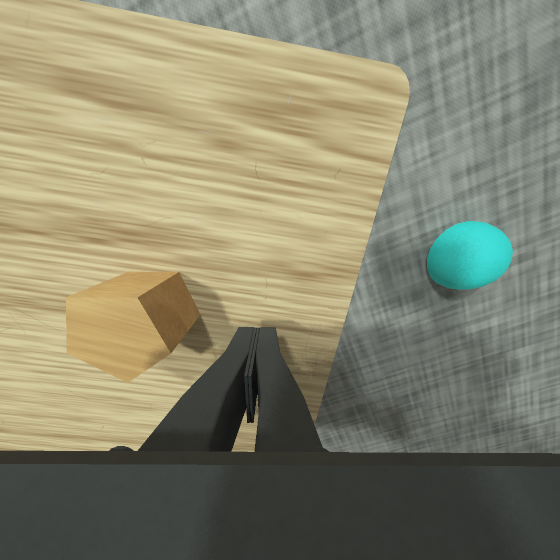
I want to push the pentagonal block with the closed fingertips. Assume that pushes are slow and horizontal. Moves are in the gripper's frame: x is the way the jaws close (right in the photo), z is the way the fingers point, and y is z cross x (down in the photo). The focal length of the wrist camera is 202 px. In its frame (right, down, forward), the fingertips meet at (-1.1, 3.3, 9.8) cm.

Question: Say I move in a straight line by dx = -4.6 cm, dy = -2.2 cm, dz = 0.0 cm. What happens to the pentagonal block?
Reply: It slides, and turns counterclockwise by about 15° (seen from above).
